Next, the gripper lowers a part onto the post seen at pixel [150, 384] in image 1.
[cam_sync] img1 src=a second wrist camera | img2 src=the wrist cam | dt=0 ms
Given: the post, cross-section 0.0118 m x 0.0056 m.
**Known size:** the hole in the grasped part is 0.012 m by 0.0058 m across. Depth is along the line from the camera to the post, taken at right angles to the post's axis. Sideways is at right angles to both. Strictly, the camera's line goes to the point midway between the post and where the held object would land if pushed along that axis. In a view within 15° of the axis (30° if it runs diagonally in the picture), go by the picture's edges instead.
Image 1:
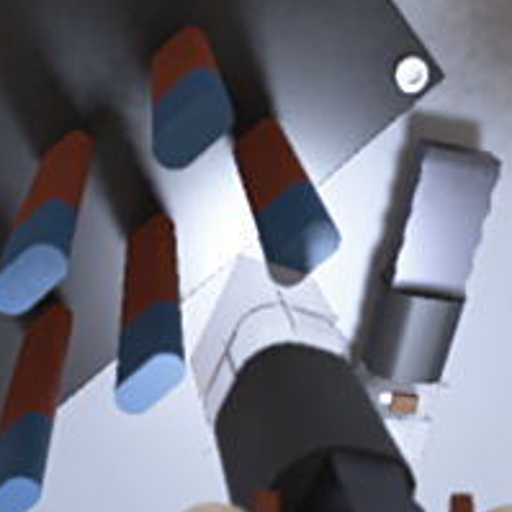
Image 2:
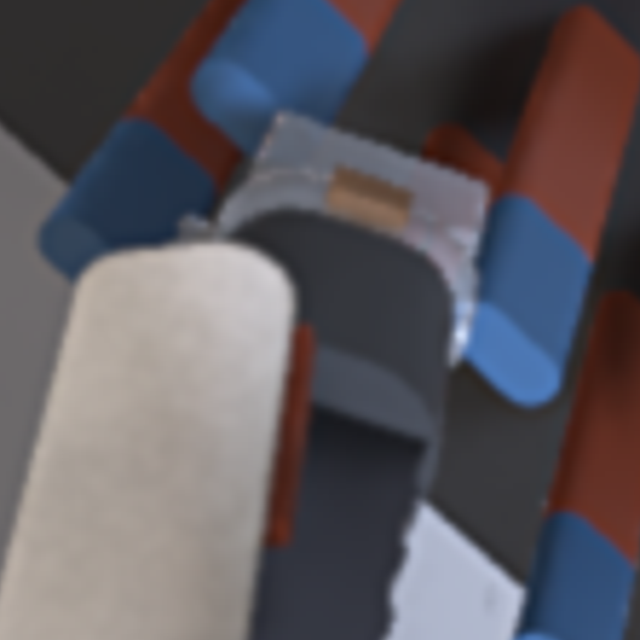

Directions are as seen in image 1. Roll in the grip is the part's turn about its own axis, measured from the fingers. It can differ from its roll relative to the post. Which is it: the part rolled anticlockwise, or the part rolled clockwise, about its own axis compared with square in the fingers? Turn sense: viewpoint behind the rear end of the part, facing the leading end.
Clockwise

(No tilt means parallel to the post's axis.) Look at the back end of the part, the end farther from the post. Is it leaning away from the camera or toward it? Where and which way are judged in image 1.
Away

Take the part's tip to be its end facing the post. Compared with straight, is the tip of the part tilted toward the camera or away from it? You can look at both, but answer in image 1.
The tip is tilted 7° toward the camera.

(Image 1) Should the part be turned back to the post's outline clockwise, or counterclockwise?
clockwise

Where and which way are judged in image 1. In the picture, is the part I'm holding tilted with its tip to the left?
Yes

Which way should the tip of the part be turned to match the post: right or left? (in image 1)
Right

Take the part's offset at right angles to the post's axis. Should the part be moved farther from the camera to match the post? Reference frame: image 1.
Yes

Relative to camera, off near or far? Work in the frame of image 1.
Near
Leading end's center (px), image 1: (251, 319)
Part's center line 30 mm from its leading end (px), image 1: (304, 452)
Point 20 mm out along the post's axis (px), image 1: (149, 460)
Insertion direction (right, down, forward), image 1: [-0.22, -0.48, 0.85]
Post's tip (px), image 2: (503, 353)
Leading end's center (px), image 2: (363, 210)
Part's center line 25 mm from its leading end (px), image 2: (320, 343)
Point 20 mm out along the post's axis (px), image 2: (459, 490)
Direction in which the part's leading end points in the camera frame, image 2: [0.03, -0.46, 0.89]
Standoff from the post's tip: 0.15 cm
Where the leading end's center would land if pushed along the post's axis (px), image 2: (368, 202)
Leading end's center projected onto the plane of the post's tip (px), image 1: (250, 315)

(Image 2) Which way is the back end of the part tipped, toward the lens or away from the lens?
Toward the lens

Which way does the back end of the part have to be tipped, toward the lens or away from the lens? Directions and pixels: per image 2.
Away from the lens
